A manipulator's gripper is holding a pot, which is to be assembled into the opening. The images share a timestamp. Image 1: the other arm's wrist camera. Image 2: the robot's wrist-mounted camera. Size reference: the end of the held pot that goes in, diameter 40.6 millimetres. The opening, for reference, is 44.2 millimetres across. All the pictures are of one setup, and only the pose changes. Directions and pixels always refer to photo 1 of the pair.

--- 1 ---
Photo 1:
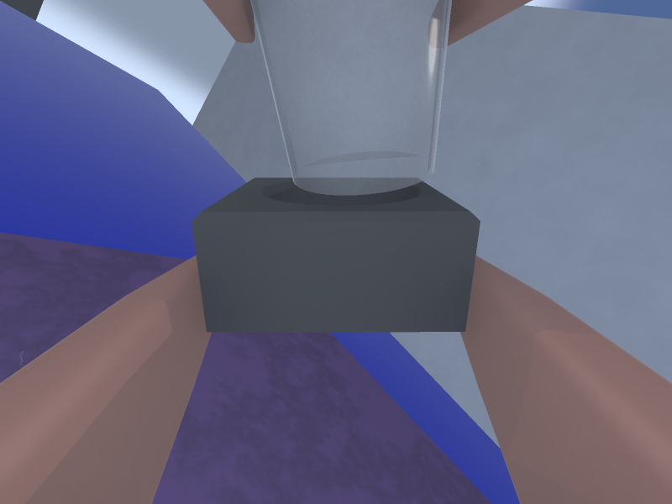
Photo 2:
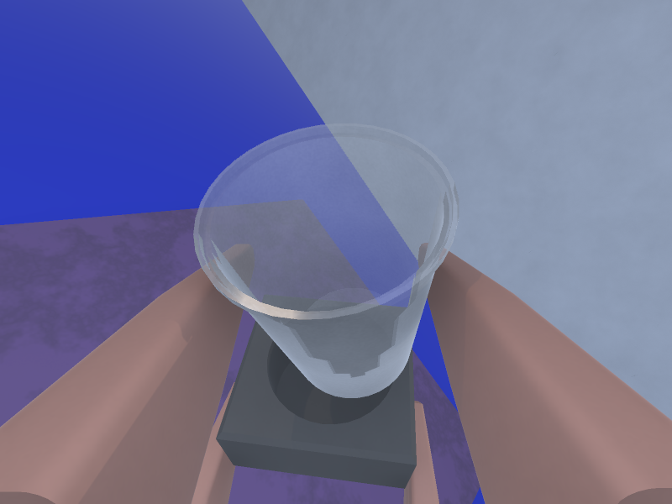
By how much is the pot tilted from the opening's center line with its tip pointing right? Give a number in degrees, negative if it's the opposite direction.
5
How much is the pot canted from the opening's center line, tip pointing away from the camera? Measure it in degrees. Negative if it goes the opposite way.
9
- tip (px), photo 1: (362, 171)
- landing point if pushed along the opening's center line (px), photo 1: (361, 185)
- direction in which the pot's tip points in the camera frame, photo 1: [0.10, 0.87, 0.47]
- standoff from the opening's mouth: 4.3 mm

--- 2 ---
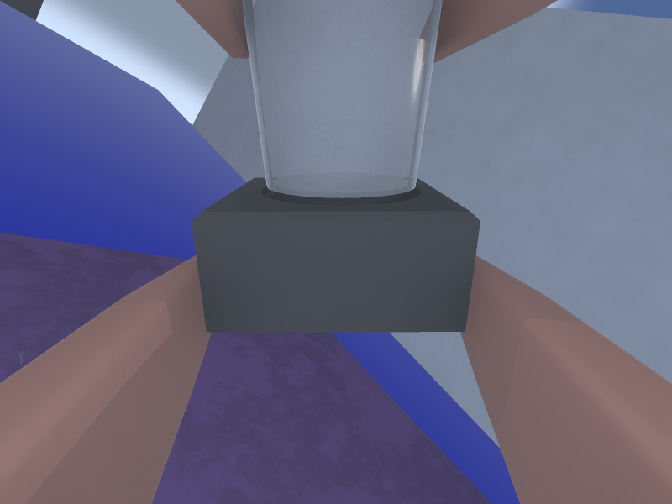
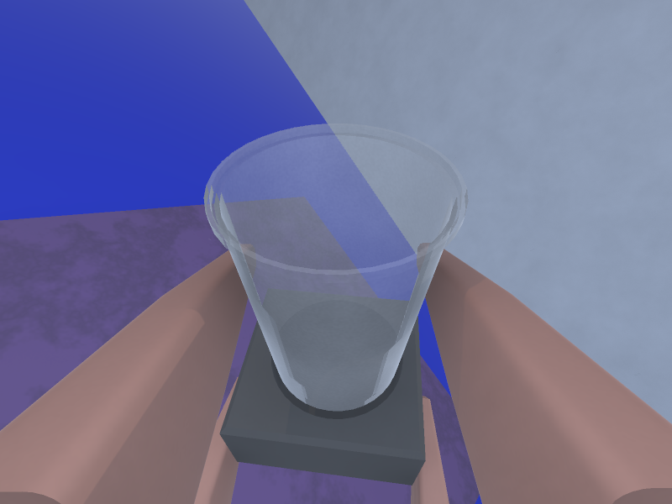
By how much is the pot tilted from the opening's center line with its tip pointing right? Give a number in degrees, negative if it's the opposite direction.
0
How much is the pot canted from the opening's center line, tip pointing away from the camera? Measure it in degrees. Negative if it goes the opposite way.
0
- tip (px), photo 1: (340, 184)
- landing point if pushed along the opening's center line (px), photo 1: (340, 189)
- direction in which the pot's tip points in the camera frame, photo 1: [0.00, 0.94, 0.33]
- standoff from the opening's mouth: 1.4 mm

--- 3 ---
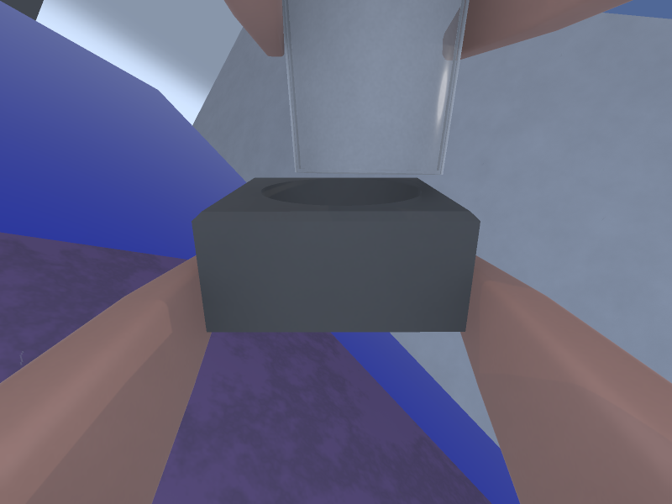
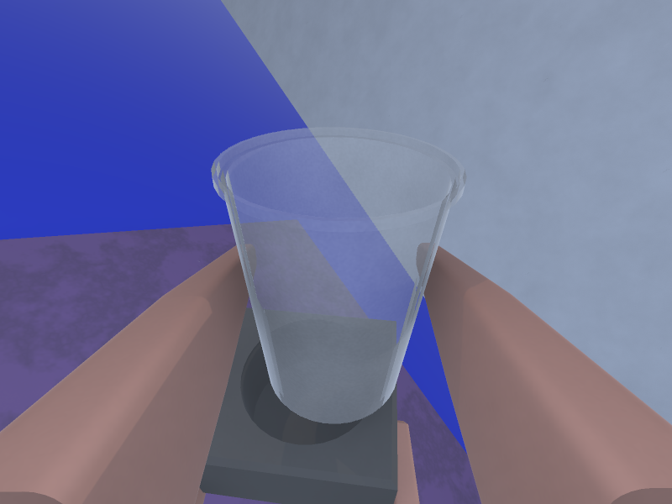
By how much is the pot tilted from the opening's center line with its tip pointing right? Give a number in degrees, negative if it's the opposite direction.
-1
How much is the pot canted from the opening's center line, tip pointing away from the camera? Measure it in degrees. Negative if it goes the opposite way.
-6
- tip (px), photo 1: (367, 173)
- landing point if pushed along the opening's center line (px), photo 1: (367, 188)
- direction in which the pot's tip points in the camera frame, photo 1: [-0.01, 0.97, 0.23]
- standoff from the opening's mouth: 4.2 mm

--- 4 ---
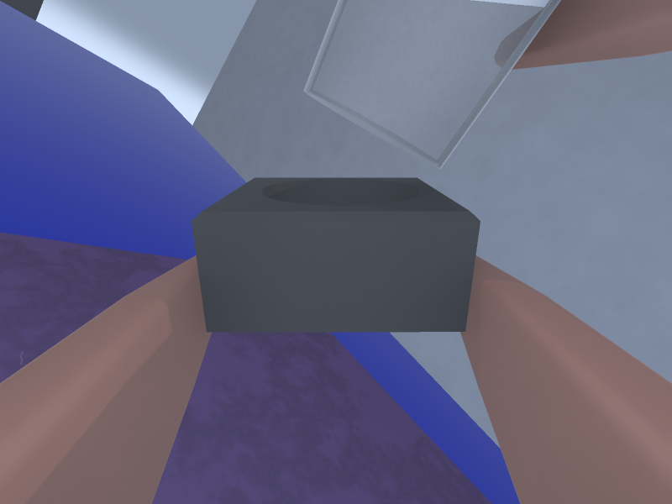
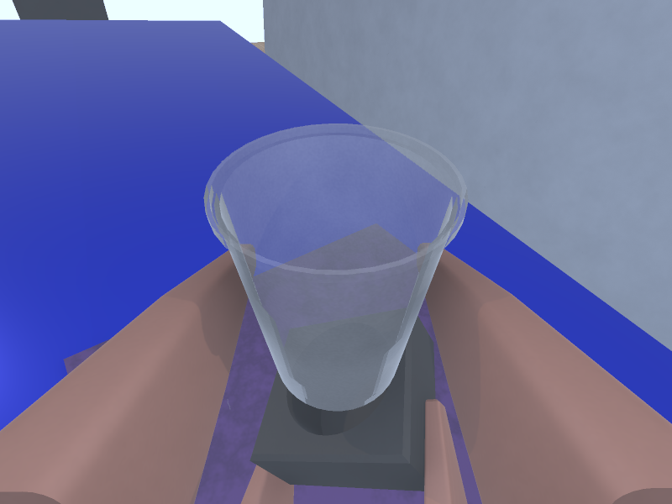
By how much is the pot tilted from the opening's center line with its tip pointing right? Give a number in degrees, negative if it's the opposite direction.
-28
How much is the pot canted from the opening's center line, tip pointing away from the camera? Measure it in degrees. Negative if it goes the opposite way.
-2
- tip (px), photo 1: (372, 130)
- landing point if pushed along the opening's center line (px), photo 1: (370, 189)
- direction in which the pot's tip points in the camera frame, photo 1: [-0.47, 0.83, 0.29]
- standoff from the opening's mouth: 15.4 mm
